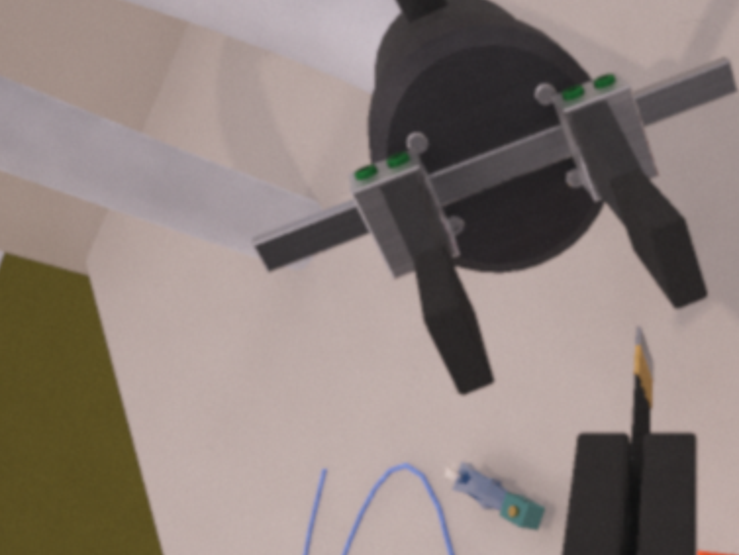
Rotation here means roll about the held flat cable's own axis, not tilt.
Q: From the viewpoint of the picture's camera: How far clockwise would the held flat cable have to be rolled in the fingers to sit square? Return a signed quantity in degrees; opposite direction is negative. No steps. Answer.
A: 13
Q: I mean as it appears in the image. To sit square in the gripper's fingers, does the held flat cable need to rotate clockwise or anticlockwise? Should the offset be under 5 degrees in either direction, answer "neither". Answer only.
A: clockwise
